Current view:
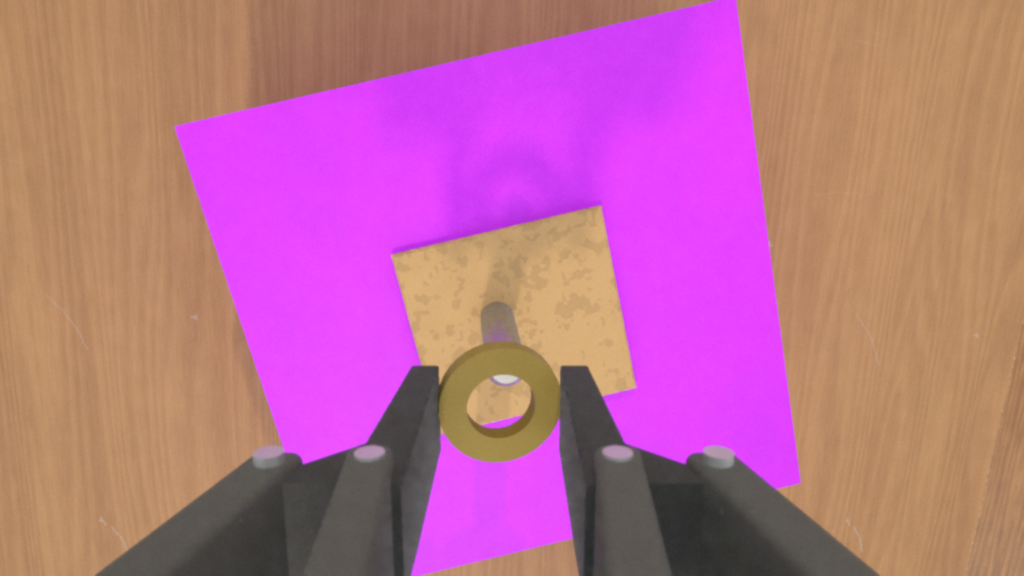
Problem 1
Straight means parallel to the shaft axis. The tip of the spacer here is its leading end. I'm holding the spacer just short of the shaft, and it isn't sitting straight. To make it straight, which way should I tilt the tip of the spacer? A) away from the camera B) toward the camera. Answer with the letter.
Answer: A
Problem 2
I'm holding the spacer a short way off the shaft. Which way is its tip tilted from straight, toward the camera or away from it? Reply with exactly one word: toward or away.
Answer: toward
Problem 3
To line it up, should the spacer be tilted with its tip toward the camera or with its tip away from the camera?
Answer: Tilt it 3.9° with its tip away from the camera.
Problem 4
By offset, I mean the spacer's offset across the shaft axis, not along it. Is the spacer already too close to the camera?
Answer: No
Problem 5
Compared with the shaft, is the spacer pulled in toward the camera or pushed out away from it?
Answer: Pushed out
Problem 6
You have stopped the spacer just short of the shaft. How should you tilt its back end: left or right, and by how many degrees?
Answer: Left, 6.1°
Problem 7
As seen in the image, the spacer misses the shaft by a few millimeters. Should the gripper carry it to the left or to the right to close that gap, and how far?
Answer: To the right, 3 mm
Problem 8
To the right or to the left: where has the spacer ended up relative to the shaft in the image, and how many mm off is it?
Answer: To the left, 3 mm
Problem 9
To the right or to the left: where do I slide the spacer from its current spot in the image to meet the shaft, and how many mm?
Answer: To the right, 3 mm
